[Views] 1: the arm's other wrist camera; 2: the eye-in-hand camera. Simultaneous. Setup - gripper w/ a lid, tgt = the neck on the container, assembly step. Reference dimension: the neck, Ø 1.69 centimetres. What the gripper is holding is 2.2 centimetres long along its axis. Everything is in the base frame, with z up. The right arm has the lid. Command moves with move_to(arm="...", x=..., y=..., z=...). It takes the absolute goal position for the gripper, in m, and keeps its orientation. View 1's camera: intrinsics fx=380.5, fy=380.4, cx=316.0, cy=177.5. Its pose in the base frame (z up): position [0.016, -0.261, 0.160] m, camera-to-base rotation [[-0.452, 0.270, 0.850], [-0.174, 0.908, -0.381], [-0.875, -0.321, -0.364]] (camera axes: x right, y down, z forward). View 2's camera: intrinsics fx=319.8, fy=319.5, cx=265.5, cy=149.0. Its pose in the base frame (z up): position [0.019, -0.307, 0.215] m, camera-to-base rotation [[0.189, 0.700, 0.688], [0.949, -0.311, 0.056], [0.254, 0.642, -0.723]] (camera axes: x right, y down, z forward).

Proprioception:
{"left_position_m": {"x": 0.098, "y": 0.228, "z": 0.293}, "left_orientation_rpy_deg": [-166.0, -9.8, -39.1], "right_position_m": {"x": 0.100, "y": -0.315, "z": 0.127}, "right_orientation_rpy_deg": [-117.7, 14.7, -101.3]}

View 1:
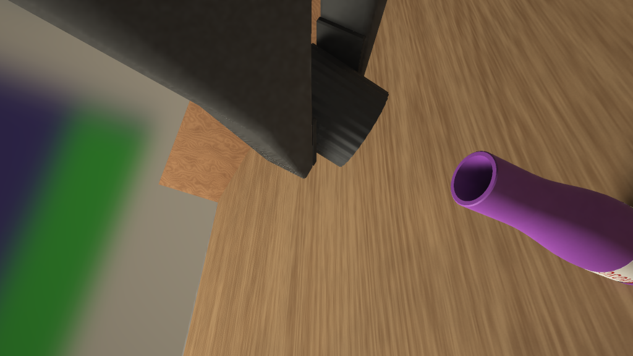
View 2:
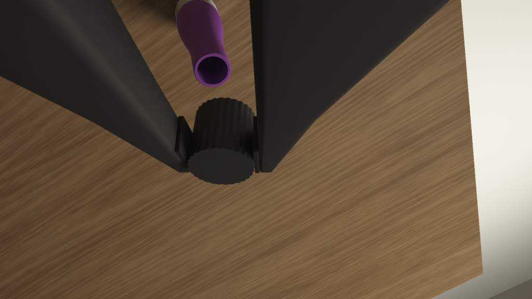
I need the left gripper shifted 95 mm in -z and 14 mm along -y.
move_to(arm="left", x=0.098, y=0.214, z=0.198)
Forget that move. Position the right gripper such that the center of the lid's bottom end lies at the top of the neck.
move_to(arm="right", x=0.100, y=-0.315, z=0.090)
